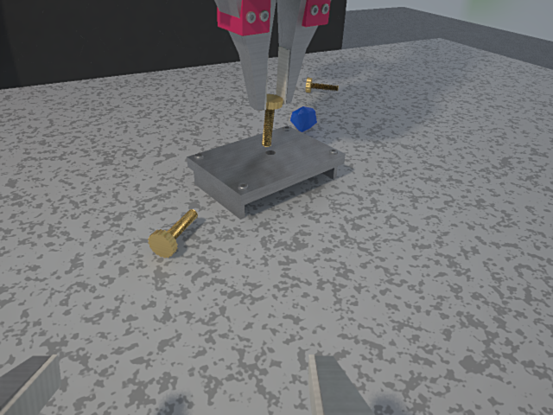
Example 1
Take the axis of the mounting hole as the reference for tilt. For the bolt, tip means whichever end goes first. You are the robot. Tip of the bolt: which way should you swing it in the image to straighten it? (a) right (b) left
a
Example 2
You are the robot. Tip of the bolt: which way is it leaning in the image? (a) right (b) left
b
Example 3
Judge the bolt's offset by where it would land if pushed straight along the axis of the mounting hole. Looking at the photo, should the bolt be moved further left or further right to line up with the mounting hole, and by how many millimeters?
Further right, 2.8 mm
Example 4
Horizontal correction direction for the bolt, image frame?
right
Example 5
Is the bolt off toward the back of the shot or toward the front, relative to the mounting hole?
Toward the back
